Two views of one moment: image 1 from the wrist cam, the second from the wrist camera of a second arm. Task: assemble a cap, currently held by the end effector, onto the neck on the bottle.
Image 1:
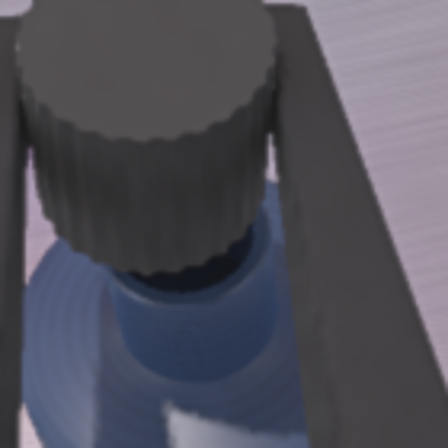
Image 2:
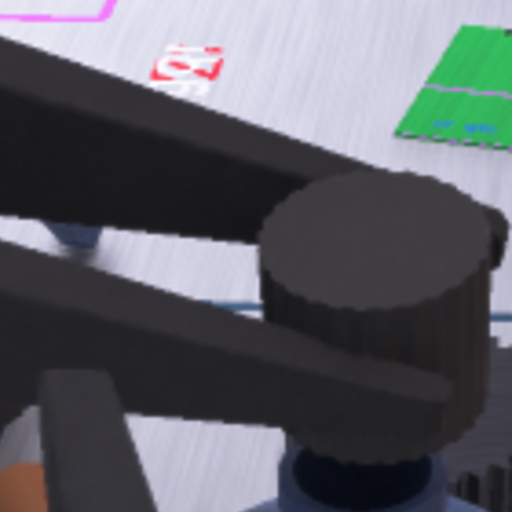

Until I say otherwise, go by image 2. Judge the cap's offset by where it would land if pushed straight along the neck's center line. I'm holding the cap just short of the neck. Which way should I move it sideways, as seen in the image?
Left.
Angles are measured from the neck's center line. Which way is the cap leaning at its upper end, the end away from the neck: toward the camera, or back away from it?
Toward the camera
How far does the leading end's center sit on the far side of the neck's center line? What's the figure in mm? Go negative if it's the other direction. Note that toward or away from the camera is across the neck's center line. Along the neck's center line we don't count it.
2.4
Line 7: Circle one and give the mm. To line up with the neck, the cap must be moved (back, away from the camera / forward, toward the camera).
Forward, toward the camera, 2.4 mm
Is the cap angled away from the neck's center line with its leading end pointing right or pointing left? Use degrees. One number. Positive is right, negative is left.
1
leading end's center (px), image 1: (151, 175)
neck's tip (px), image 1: (183, 231)
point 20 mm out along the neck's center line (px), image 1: (166, 134)
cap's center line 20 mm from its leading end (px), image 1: (147, 66)
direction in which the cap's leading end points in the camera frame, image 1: [0.00, 0.64, 0.77]
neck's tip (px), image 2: (362, 467)
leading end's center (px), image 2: (377, 390)
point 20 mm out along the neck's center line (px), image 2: (361, 341)
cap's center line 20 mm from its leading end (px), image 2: (373, 266)
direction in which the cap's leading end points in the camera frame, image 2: [0.16, 0.71, 0.68]
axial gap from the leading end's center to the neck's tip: 10.7 mm
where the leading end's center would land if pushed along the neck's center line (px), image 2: (377, 456)
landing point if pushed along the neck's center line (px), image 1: (161, 225)
